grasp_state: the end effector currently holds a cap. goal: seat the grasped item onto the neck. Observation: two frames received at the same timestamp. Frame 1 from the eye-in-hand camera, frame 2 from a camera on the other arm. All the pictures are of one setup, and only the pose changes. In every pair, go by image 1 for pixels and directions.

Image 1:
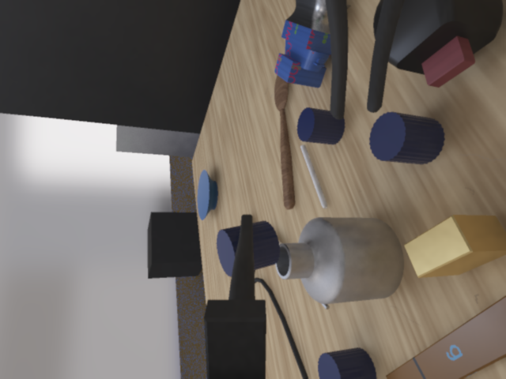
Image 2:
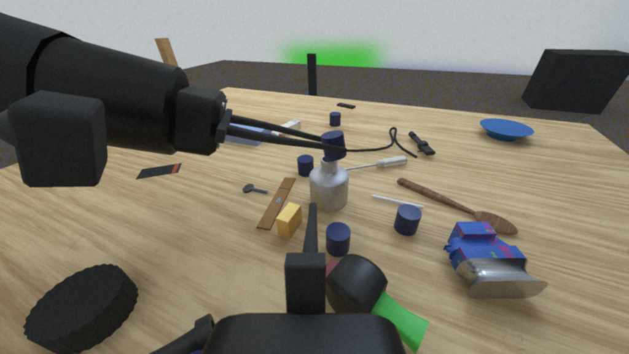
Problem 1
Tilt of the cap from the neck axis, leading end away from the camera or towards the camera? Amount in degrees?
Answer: Away, 3°
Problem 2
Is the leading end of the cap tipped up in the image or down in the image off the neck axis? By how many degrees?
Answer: Up, 11°
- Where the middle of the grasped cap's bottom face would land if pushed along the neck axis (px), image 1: (281, 242)
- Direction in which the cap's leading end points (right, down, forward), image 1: [0.88, -0.14, 0.45]
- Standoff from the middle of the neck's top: 8 mm

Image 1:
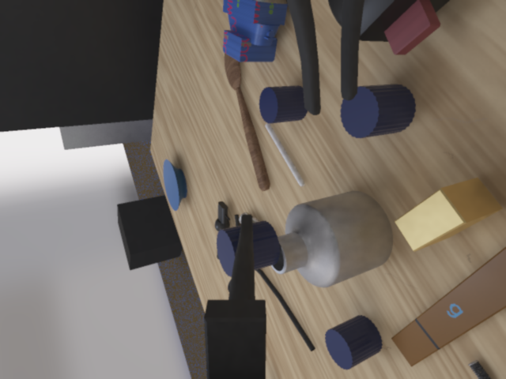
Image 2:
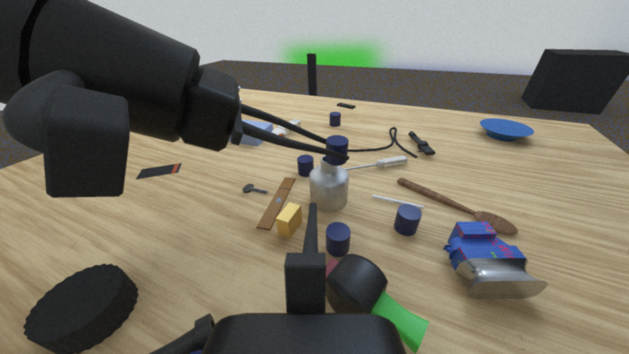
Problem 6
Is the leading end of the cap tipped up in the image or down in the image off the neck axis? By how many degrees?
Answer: Down, 2°
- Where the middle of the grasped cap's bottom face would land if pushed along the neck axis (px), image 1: (269, 242)
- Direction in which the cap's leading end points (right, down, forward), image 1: [0.88, -0.14, 0.45]
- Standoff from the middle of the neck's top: 1 mm

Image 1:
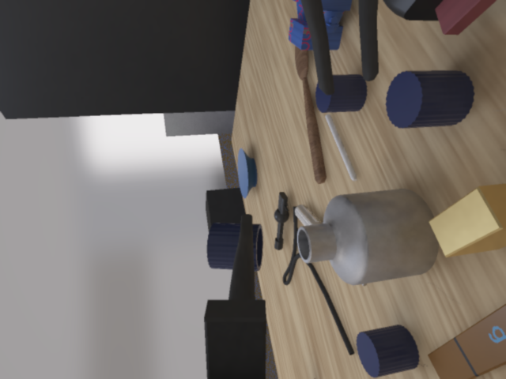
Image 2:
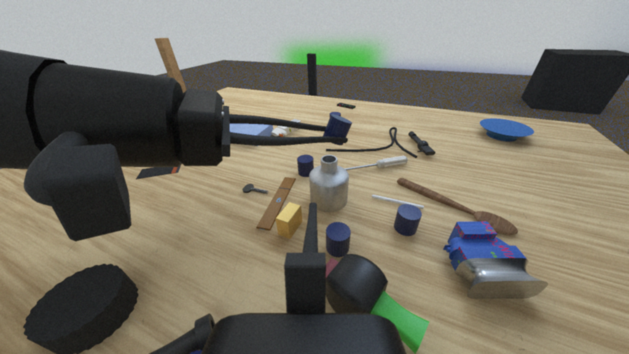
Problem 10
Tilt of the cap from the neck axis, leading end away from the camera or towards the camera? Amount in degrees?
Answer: Towards, 21°
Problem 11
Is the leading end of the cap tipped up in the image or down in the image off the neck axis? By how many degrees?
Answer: Down, 9°
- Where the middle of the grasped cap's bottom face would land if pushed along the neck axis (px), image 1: (300, 242)
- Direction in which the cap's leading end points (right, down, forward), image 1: [0.98, 0.01, -0.18]
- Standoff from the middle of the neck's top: 23 mm

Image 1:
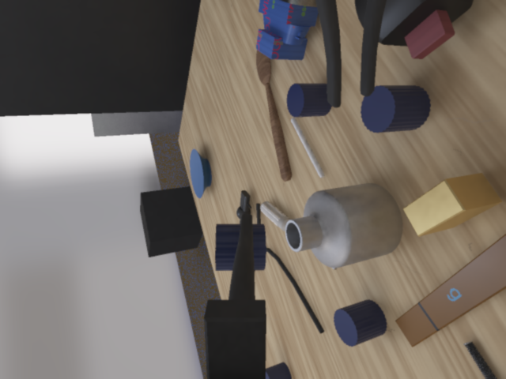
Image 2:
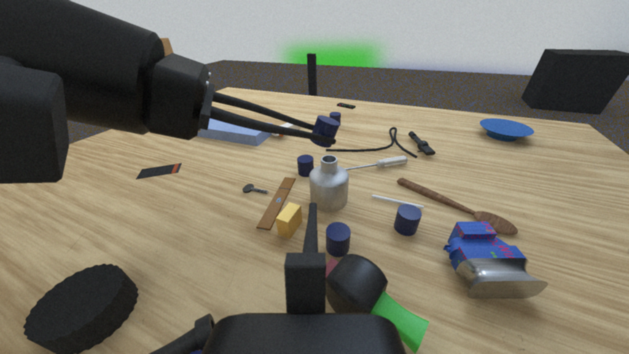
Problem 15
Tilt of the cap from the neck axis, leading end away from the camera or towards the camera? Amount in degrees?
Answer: Towards, 18°
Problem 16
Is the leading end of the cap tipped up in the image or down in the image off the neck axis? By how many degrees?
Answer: Down, 12°
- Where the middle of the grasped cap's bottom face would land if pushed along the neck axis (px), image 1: (303, 238)
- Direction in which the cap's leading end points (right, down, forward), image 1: [1.00, 0.01, 0.07]
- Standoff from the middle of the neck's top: 25 mm

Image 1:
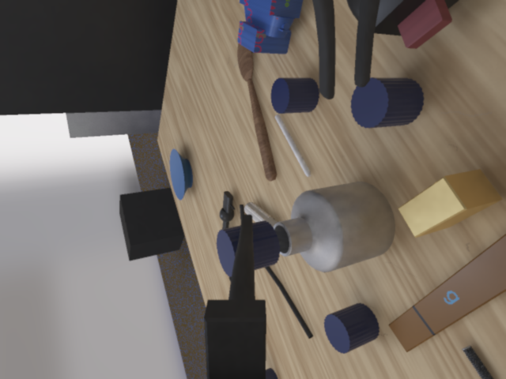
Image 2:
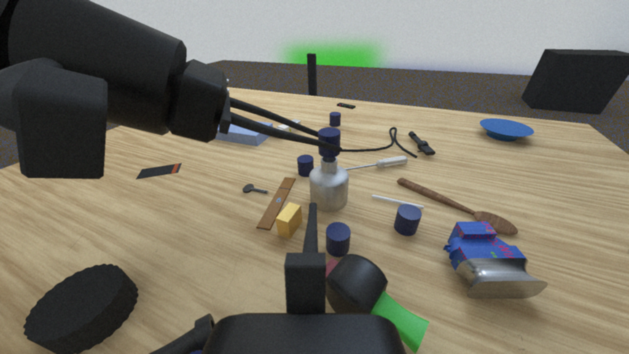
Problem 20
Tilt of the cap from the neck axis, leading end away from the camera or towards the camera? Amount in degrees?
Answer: 0°
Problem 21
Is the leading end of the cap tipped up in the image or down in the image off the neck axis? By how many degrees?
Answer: 0°
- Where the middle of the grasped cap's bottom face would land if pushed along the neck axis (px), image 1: (281, 239)
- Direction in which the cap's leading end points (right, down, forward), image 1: [0.88, -0.14, 0.45]
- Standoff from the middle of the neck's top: 9 mm
